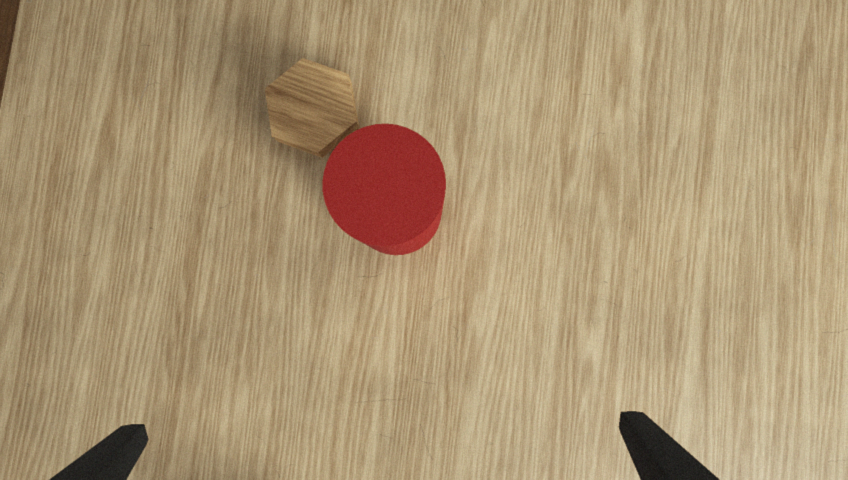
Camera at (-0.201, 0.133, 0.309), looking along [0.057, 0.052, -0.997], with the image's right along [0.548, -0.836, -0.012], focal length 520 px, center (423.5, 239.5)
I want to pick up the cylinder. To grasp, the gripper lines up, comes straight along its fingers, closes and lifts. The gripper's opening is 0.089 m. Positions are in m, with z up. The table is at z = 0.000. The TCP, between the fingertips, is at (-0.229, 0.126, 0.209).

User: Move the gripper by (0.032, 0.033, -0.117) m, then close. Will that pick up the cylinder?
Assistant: No

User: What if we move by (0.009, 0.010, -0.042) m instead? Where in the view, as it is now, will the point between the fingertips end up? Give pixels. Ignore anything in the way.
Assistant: (383, 333)

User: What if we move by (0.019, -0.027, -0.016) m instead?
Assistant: (539, 400)

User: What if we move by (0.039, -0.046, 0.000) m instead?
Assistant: (701, 385)

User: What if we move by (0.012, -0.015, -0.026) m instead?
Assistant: (474, 387)
